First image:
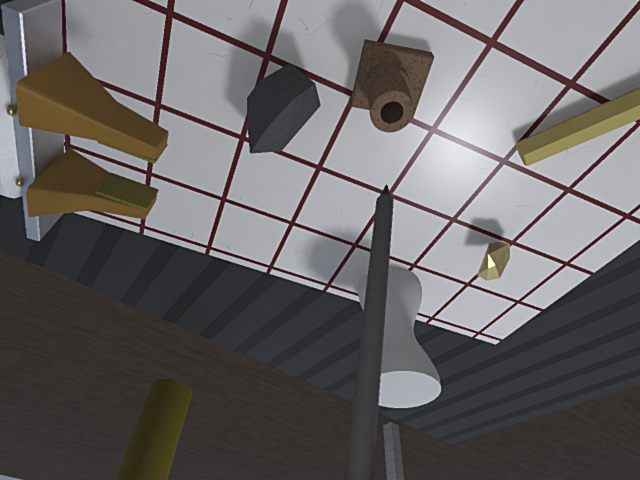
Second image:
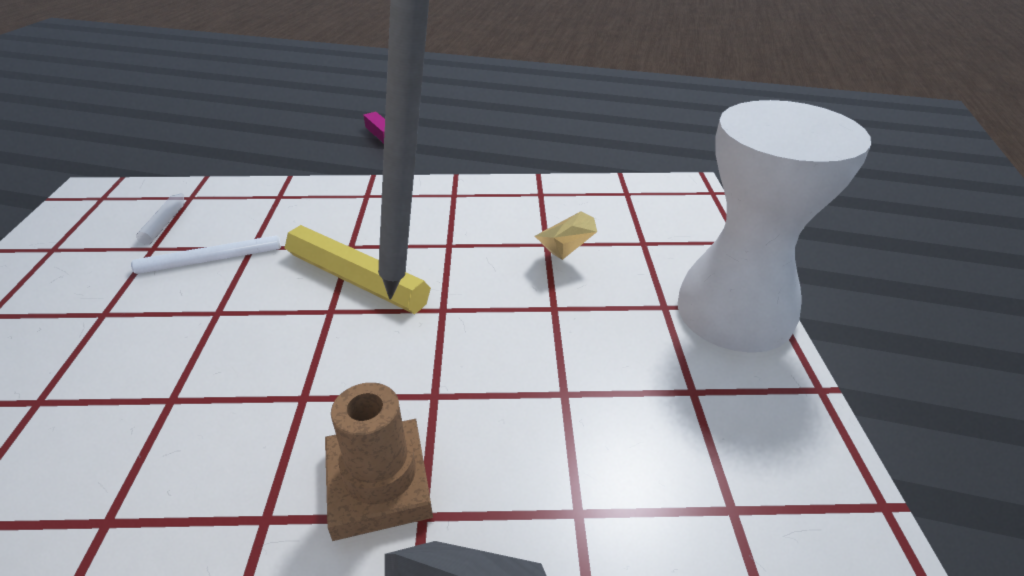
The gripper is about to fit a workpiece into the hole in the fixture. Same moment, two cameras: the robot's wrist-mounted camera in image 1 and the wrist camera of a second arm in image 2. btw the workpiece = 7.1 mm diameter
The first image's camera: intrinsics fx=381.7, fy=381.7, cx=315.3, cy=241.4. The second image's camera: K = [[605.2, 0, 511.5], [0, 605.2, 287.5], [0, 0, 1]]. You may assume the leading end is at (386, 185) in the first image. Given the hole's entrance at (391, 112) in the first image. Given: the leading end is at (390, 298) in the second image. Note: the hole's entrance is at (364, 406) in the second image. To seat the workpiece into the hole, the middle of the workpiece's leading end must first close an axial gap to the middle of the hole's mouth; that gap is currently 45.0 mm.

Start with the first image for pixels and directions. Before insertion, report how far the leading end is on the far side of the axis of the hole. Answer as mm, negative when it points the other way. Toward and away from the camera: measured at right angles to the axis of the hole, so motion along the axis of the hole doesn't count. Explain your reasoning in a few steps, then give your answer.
The first image: leading end at (386, 185), hole at (391, 112)
The second image: leading end at (390, 298), hole at (364, 406)
Let g be the gap along the axis, d the offset away from the first image's camera, and s the offset to the right in the first image
s ≈ -8.1 mm
In the first image it looks 28.4 mm out along the axis: 0.42 g + 0.91 d + 0.04 s = 28.4
In the second image it looks 26.8 mm out along the axis: 0.66 g + 0.25 d + 0.71 s = 26.8
Solving: g = 45.3 mm, d = 10.7 mm
Answer: +10.7
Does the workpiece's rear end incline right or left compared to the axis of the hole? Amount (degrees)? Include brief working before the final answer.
Leading end at (386, 185)
50 mm back along its center line: (377, 280)
If it were straight, that would be at (398, 269)
The difference has a component of 23.5 px left
At about 2.95 px/mm, that's 23.5 / 2.95 = 8.0 mm
Its rear end leans asin(8.0 / 50) = 9° that way, so its leading end points right
Answer: 9° left
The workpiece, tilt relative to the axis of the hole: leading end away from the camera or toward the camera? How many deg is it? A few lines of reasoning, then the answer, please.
Leading end at (386, 185)
50 mm back along its center line: (377, 280)
If it were straight, that would be at (398, 269)
The difference has a component of 9.7 px away from the camera
At about 1.99 px/mm, that's 9.7 / 1.99 = 4.9 mm
Its rear end leans asin(4.9 / 50) = 6° that way, so its leading end points toward the camera
Answer: 6° toward
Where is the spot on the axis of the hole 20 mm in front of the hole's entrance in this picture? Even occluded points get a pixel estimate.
(395, 131)
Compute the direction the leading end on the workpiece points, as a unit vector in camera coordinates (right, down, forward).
[0.18, -0.76, 0.63]
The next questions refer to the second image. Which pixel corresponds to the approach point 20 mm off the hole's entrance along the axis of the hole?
(354, 363)
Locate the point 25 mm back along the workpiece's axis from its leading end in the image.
(394, 226)
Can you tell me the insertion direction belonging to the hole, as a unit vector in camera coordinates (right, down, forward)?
[0.00, 0.77, 0.63]
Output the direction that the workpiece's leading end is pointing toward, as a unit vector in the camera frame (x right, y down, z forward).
[-0.18, 0.72, 0.67]
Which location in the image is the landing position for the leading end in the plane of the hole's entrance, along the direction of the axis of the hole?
(407, 404)
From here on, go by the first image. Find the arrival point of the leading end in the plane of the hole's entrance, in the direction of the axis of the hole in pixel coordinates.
(379, 136)
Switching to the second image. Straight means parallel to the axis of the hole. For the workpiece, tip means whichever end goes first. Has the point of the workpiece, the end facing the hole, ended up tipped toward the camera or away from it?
Away from it
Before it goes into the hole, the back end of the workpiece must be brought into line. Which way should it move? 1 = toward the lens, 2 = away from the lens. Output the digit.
2
